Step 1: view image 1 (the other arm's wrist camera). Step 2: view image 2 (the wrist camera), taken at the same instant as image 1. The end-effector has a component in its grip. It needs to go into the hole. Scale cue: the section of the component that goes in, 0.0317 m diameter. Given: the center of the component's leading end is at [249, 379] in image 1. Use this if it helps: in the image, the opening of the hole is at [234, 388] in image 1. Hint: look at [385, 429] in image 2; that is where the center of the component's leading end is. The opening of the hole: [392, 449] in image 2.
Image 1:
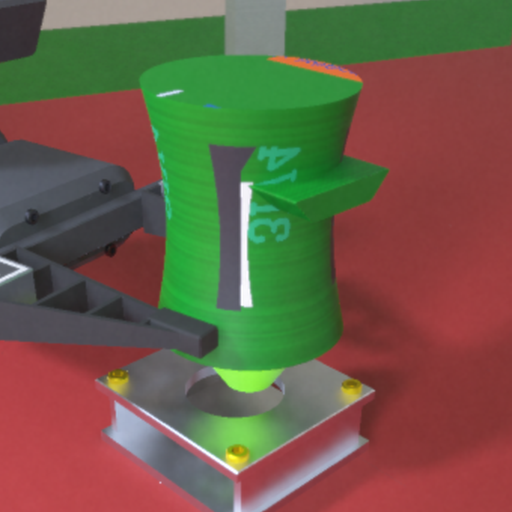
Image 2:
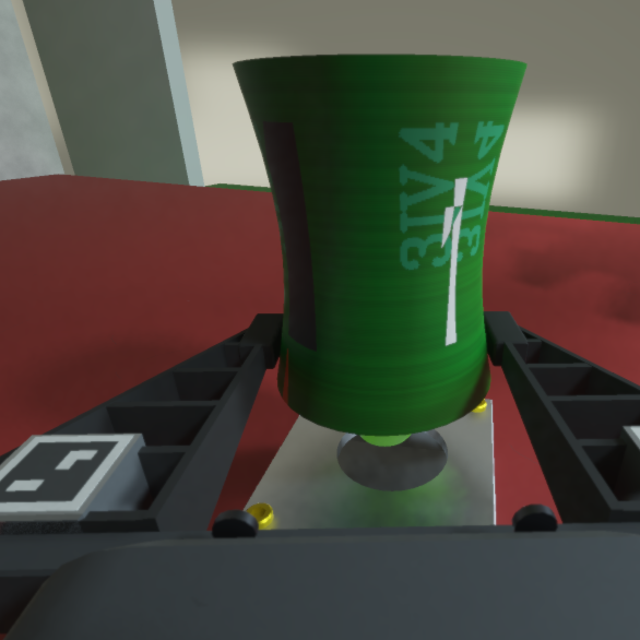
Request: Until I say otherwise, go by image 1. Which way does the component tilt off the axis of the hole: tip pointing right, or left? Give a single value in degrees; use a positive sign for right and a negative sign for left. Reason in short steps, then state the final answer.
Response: Tip at [249, 379]
50 mm back along its center line: [250, 233]
If it were straight, that would be at [251, 233]
The difference has a component of 1.0 px left
At about 3.46 px/mm, that's 1.0 / 3.46 = 0.3 mm
Its rear end leans asin(0.3 / 50) = 0° that way
Answer: 0
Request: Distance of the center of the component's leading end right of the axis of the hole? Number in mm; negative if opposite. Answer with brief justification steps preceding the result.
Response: Tip at [249, 379], hole at [234, 388]
Gap along the axis ≈ 4.2 mm
Pushed straight in, it lands at [249, 390]
Its miss has a component of 14.1 px right
Scale that way ≈ 3.07 px/mm
Offset = 14.1 / 3.07 = 4.6 mm
Answer: 4.6
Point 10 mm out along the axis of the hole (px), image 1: [235, 362]
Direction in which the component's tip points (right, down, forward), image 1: [-0.02, 0.83, 0.56]
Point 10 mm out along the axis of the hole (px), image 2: [392, 422]
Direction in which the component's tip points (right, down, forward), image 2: [0.00, 0.89, 0.46]
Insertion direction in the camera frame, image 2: [0.00, 0.89, 0.46]
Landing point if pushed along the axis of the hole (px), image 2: [385, 440]
